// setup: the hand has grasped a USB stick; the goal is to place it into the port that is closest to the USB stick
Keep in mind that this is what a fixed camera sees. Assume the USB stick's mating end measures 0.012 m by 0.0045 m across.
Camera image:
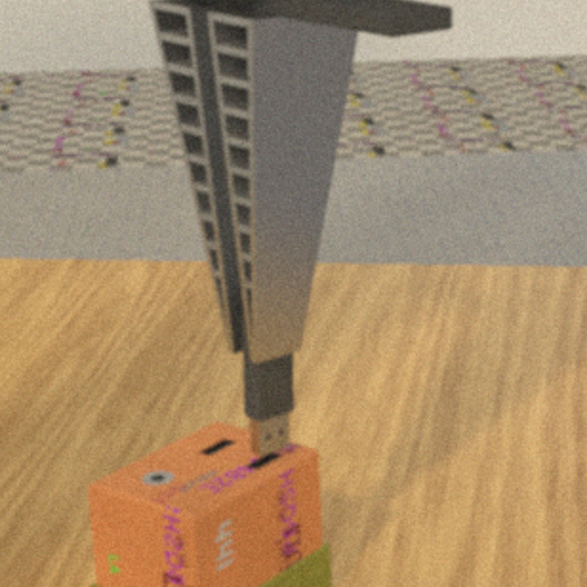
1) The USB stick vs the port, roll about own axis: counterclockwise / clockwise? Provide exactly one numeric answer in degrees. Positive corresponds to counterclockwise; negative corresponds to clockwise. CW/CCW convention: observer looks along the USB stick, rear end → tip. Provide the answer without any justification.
-11

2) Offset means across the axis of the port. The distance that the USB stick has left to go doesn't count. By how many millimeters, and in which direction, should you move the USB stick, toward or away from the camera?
2.4 mm toward the camera

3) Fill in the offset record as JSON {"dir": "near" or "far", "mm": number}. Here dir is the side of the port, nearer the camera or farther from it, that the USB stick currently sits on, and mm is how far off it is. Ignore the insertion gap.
{"dir": "far", "mm": 2.4}

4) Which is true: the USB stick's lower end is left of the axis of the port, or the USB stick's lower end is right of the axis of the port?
right

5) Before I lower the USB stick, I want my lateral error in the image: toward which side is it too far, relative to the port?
The right.

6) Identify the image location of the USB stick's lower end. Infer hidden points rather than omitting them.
(270, 449)

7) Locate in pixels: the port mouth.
(264, 460)

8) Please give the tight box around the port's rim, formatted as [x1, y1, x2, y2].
[244, 451, 283, 470]

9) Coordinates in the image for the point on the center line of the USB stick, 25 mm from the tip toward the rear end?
(268, 373)

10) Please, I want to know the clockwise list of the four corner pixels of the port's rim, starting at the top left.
(244, 466), (271, 451), (283, 455), (257, 470)

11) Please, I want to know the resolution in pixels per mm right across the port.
3.3

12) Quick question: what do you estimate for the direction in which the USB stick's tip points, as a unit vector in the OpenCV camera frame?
[-0.02, 0.95, 0.32]

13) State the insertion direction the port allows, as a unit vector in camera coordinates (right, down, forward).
[0.00, 0.94, 0.34]

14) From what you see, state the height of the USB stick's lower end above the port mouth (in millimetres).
2.5 mm

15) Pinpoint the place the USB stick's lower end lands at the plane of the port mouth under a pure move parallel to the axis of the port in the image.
(270, 457)

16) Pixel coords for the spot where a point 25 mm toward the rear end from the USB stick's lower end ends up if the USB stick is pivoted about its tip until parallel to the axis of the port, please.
(266, 373)
